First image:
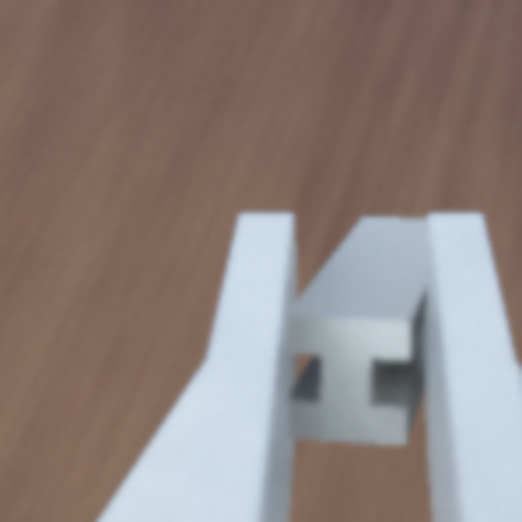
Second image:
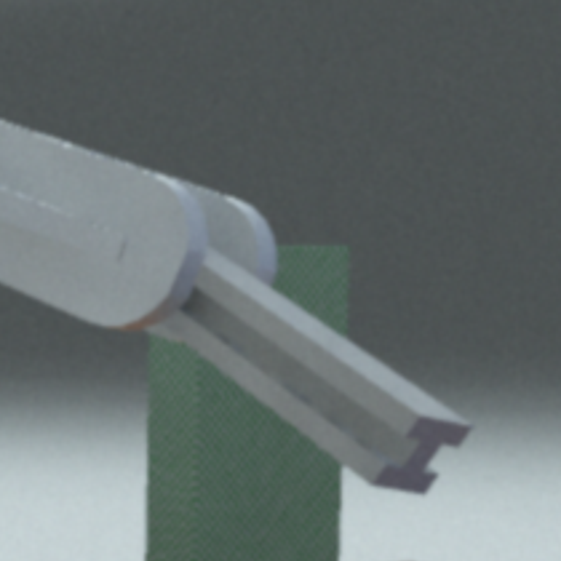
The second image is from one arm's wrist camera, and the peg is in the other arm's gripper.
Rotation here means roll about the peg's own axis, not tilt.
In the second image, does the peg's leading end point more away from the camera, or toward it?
toward
